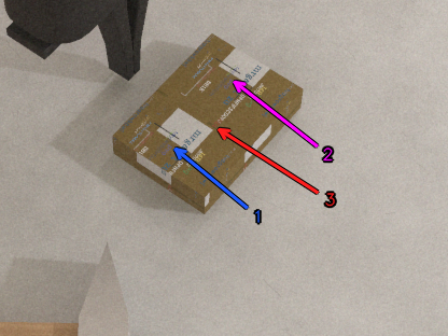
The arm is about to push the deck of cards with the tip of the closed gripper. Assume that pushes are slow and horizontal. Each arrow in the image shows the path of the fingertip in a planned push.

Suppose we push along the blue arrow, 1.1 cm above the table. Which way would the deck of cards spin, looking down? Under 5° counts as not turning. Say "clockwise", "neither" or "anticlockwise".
clockwise
